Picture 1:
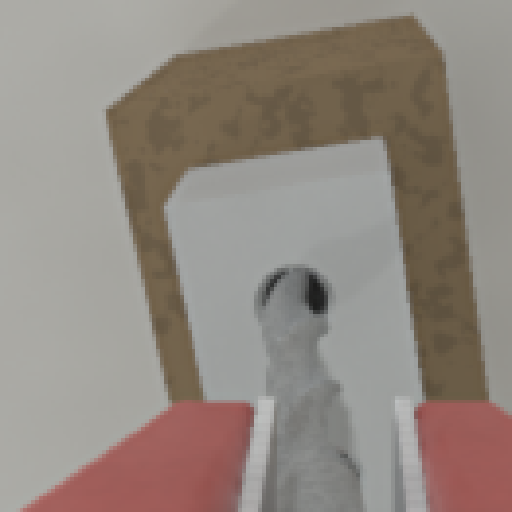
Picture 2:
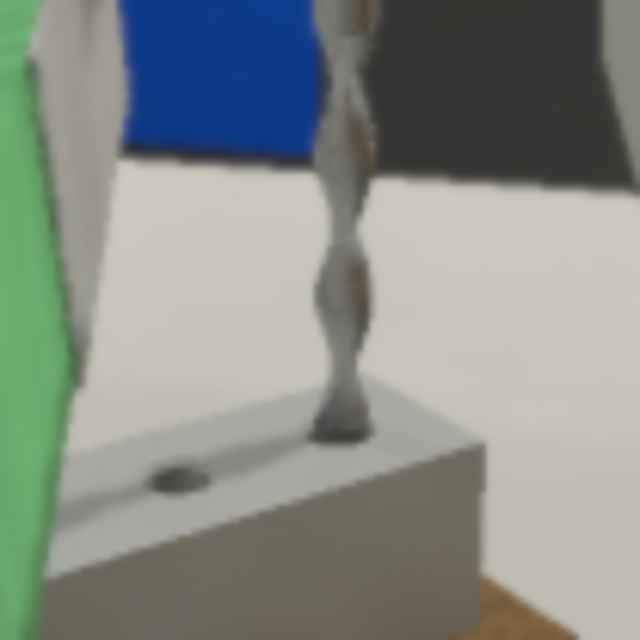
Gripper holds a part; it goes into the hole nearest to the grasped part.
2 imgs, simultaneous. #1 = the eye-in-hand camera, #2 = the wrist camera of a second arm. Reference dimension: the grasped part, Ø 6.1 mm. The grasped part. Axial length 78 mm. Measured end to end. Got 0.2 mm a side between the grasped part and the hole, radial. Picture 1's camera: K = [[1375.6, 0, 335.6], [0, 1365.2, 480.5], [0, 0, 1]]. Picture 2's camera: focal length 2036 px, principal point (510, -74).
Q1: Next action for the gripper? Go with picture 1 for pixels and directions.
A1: Tilt the part's rear end 4° left and 3° toward the top of the picture, pivoting on its leading end. Shift the part 1 mm toward the bottom of the picture. Then push it straight in.
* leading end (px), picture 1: (292, 297)
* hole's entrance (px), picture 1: (295, 305)
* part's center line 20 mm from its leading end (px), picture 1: (301, 372)
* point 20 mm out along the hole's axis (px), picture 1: (287, 368)
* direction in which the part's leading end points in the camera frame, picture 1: [-0.07, -0.43, 0.90]
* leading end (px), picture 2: (342, 425)
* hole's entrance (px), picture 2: (335, 430)
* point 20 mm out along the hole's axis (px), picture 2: (340, 244)
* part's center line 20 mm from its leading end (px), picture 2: (343, 245)
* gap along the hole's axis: 0 mm
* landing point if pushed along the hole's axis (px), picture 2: (341, 428)
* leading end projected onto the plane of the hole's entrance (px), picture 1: (292, 296)

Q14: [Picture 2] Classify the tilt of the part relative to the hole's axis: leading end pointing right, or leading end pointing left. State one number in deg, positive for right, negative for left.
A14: 1

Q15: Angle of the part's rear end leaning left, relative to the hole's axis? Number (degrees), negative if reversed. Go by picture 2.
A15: 1

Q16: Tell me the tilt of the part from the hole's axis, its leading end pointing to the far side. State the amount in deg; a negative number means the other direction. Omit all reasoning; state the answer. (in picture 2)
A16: 5

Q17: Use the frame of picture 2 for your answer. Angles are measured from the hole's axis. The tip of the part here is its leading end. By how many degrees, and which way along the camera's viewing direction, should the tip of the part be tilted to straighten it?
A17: 5° toward the camera
